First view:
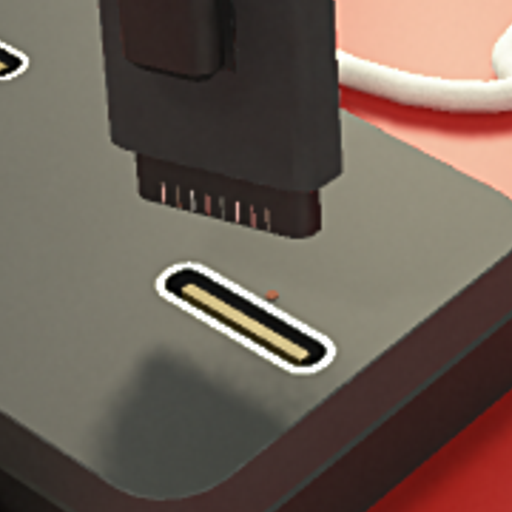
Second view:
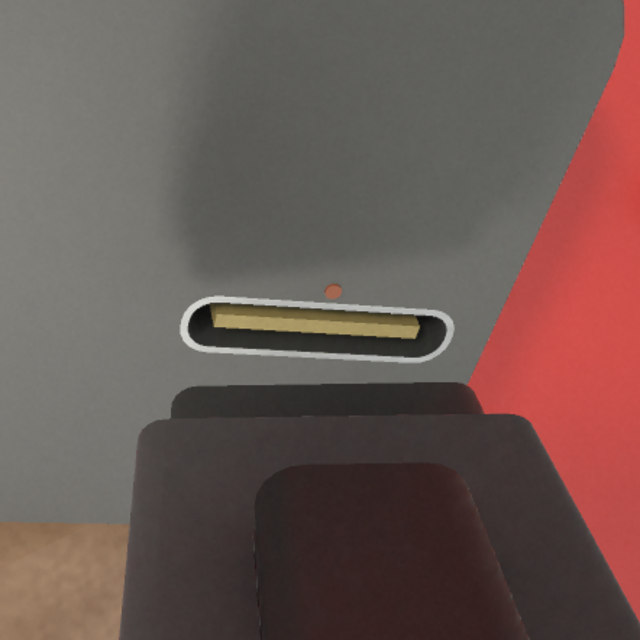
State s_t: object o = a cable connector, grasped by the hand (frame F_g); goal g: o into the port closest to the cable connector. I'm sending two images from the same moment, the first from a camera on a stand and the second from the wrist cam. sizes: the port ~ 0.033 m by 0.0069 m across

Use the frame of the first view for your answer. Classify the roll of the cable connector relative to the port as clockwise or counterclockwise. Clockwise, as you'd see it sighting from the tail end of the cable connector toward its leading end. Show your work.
Across its leading end, its midline runs from (144, 189) to (316, 234)
Matched to the port, that would run from (157, 182) to (304, 241)
So it's rolled about 10° counterclockwise
Answer: counterclockwise

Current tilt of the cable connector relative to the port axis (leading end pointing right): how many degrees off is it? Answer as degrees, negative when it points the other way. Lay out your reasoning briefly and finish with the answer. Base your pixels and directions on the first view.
Leading end at (229, 211)
20 mm back along its center line: (220, 91)
If it were straight, that would be at (215, 108)
The difference has a component of 7.0 px right
At about 6.75 px/mm, that's 7.0 / 6.75 = 1.0 mm
Its tail end leans asin(1.0 / 20) = 3° that way, so its leading end points left
Answer: -3

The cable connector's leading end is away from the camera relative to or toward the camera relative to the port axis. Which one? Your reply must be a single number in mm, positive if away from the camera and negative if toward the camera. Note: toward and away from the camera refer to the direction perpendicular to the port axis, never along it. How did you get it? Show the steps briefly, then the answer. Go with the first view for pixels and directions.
The first view: leading end at (229, 211), port at (244, 317)
The second view: leading end at (323, 409), port at (319, 330)
Let g be the gap along the axis, d the offset away from the first view's camera, and s the offset to the right in the first view
s ≈ -0.2 mm
In the first view it looks 16.4 mm out along the axis: 0.75 g + 0.67 d = 16.4
In the second view it looks 8.1 mm out along the axis: 0.67 g - 0.69 d - 0.27 s = 8.1
Solving: g = 17.3 mm, d = 5.1 mm
Answer: 5.1

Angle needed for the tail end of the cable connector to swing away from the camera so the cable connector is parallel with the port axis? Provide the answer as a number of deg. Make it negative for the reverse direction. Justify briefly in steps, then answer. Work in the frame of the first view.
Leading end at (229, 211)
20 mm back along its center line: (220, 91)
If it were straight, that would be at (215, 108)
The difference has a component of 19.0 px away from the camera
At about 4.05 px/mm, that's 19.0 / 4.05 = 4.7 mm
Its tail end leans asin(4.7 / 20) = 14° that way, so its leading end points toward the camera
Answer: -14
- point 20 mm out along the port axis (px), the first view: (231, 219)
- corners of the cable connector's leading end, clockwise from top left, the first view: (131, 197), (157, 181), (328, 225), (303, 242)
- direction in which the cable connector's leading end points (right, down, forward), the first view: [0.00, 0.90, 0.43]
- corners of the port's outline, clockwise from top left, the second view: (194, 300), (452, 316), (435, 358), (184, 345)
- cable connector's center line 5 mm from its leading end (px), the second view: (329, 435)
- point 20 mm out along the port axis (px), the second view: (358, 449)
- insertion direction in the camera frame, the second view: [-0.12, -0.65, 0.75]
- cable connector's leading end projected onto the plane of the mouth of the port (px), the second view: (293, 308)
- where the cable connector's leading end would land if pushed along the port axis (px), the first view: (239, 295)

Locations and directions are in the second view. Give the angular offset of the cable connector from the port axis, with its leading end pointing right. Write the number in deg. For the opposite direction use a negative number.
2

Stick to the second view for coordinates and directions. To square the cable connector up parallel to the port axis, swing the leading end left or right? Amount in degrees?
left, 2°

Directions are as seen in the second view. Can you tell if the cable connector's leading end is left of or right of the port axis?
left

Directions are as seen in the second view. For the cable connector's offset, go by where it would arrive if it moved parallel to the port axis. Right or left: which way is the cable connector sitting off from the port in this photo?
left
